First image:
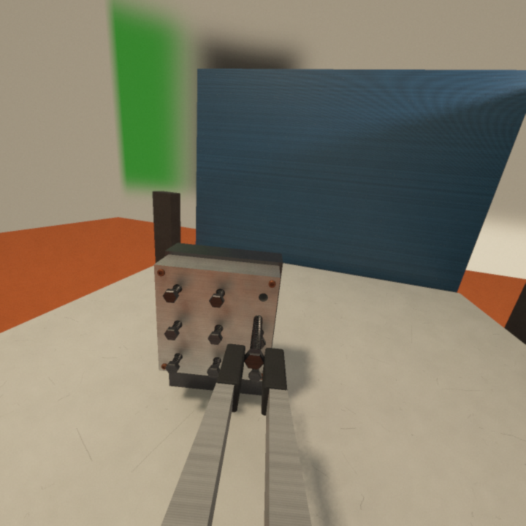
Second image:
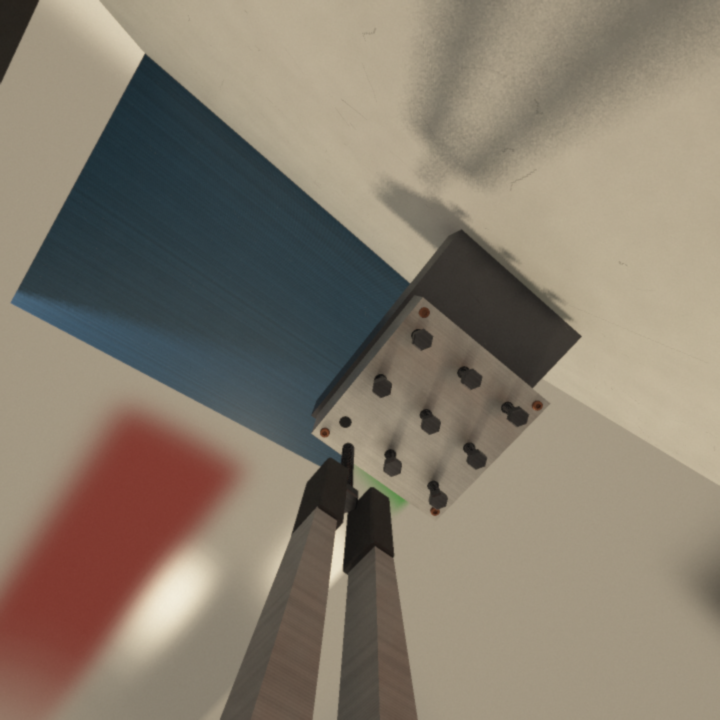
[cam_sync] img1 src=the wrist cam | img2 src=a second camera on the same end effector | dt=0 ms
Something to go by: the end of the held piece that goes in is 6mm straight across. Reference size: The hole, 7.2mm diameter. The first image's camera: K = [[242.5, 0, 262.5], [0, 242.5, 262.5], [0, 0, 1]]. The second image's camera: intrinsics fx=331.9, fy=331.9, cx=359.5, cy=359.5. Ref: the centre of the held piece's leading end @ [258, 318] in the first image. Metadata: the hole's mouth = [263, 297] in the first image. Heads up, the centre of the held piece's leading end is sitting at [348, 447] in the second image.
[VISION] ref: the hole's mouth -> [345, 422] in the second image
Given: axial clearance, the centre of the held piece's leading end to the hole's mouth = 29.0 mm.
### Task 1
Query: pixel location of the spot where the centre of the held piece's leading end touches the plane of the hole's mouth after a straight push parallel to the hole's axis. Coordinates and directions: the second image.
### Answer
[350, 422]
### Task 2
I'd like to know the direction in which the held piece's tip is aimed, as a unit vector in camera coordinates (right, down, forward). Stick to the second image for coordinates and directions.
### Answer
[0.00, -0.23, 0.97]
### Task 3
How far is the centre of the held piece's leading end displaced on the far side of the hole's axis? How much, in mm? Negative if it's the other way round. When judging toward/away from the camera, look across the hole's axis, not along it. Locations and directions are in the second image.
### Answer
0.2
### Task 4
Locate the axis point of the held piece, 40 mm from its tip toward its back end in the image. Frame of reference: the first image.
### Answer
[254, 361]
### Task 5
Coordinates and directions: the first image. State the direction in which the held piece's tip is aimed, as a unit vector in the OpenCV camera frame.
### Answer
[0.03, -0.31, 0.95]
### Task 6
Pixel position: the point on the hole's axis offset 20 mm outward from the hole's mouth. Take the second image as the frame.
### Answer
[343, 438]
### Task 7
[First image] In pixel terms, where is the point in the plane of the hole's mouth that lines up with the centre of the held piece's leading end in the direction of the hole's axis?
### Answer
[260, 298]
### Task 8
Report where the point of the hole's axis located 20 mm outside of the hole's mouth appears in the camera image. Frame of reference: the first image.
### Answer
[262, 310]
